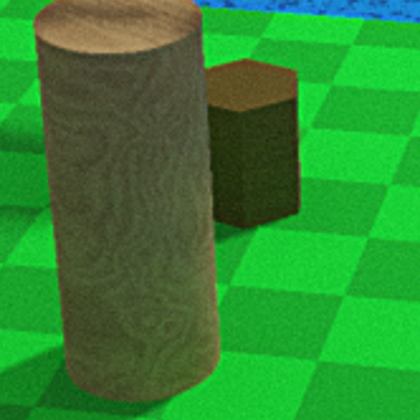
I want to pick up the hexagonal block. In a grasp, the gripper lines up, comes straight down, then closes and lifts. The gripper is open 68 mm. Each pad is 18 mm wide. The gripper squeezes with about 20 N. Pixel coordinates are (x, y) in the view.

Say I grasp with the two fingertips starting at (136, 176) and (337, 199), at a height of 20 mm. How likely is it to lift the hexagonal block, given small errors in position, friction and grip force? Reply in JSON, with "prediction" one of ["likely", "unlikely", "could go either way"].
{"prediction": "unlikely"}
